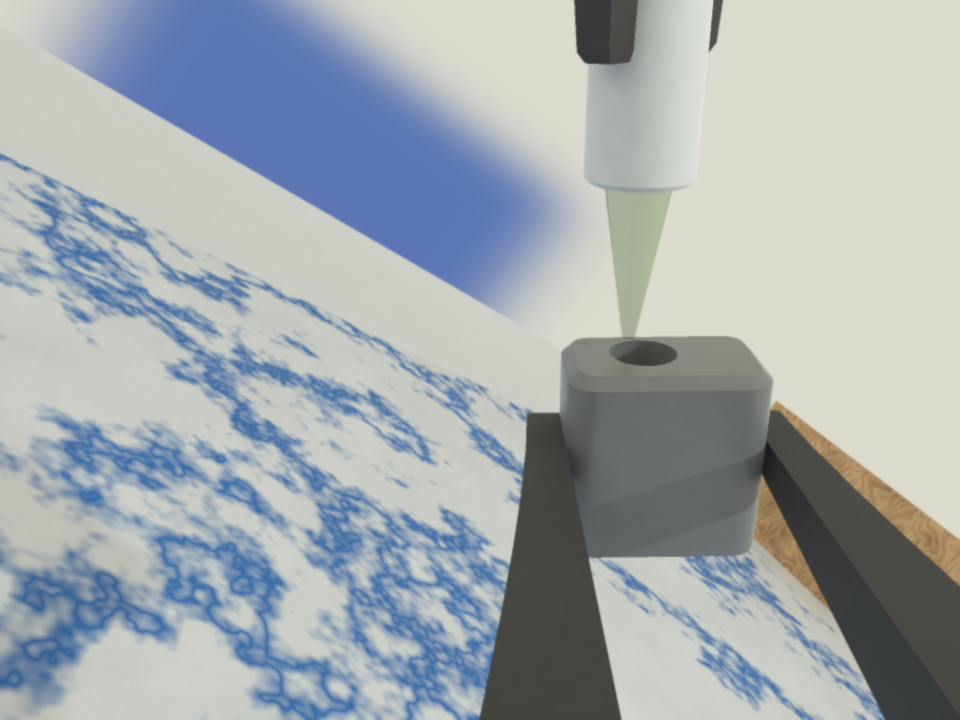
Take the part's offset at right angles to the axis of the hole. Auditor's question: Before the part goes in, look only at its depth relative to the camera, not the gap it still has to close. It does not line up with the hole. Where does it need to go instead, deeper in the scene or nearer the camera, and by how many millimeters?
Nearer the camera, 1.5 mm
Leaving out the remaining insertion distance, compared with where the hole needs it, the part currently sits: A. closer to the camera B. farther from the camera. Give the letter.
B
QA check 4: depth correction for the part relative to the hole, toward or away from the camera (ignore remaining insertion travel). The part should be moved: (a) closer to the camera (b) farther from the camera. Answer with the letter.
a
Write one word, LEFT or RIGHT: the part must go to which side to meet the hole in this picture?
RIGHT
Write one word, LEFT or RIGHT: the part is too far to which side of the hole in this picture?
LEFT
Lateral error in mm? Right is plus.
-2.8 mm
